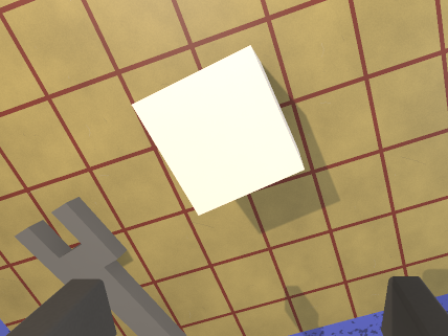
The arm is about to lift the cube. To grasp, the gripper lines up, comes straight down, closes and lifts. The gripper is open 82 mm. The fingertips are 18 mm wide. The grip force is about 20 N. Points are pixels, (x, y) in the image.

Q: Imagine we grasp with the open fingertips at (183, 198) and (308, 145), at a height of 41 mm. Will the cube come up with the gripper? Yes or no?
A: Yes
